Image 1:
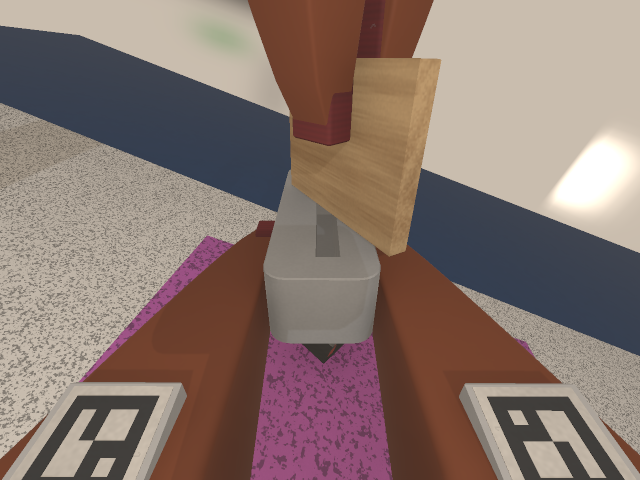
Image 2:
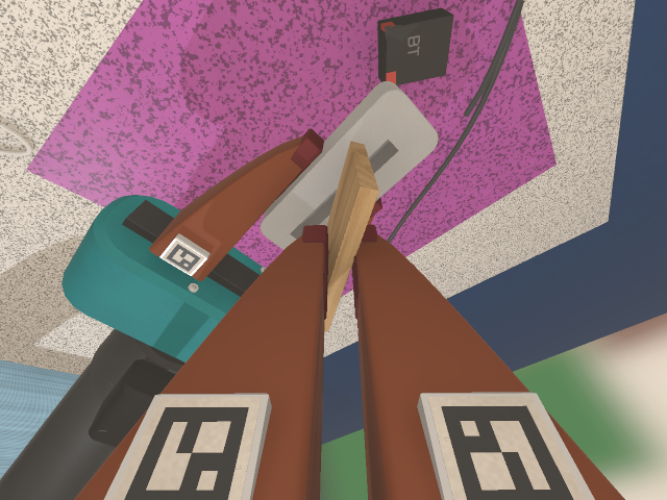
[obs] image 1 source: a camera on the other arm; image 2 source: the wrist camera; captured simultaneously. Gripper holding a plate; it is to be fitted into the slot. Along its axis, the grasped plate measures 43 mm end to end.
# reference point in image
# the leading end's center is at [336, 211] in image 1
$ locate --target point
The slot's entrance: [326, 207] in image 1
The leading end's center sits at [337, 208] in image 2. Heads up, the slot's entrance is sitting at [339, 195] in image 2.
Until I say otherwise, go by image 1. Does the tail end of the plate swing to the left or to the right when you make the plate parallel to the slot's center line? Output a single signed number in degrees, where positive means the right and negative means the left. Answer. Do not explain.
-1
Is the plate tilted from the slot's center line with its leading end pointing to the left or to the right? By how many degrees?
1 degree left
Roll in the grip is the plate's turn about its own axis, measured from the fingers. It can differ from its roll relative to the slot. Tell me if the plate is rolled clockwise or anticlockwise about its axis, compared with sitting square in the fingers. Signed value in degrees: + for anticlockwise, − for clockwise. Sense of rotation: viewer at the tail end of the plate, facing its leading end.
-15
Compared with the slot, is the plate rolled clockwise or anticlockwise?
Anticlockwise
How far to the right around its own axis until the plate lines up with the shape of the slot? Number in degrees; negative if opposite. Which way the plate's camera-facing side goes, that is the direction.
-29
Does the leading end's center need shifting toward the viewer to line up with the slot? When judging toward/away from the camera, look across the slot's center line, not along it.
No
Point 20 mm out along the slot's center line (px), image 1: [327, 148]
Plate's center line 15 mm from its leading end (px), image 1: [339, 166]
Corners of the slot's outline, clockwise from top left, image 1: [317, 177], [332, 177], [340, 256], [315, 256]
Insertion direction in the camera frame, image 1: [0.00, 0.86, 0.52]
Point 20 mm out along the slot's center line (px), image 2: [340, 218]
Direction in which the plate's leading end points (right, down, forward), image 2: [-0.02, -0.57, 0.82]
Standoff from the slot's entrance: 0.9 mm
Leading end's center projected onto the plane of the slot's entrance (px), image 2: [337, 207]
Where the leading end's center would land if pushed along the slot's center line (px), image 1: [336, 214]
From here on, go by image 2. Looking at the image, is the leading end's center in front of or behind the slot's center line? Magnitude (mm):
5.7 mm behind
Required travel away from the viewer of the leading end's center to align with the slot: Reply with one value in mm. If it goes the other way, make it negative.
-5.7
